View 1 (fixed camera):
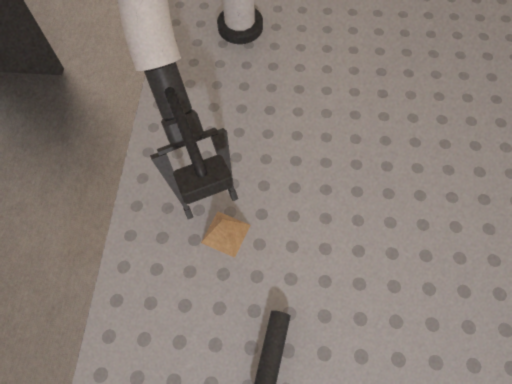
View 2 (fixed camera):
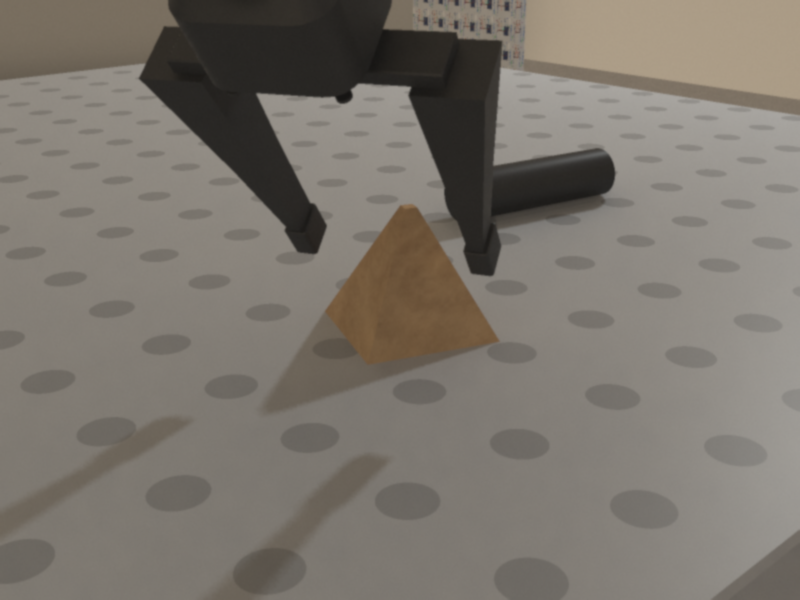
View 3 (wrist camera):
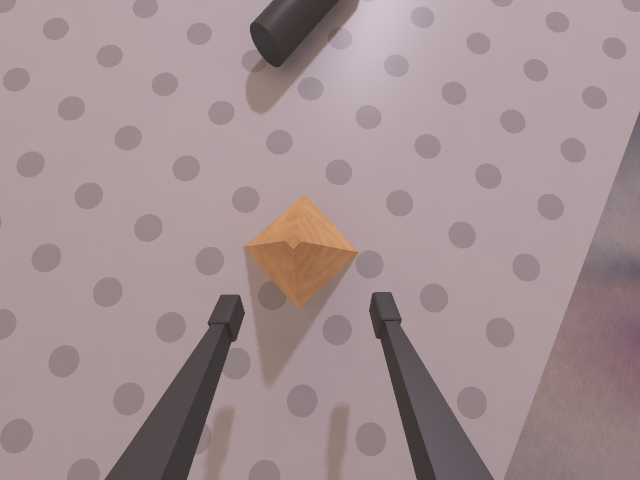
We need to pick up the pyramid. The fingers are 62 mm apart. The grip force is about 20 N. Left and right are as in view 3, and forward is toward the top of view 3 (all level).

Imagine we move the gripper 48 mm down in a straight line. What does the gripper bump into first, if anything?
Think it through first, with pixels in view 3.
Path of the gripper's tip: (306, 303) to (309, 291)
Height above the table: 46 mm to -2 mm
After 42 mm, a finger hits the table at (356, 298).
Answer: The table
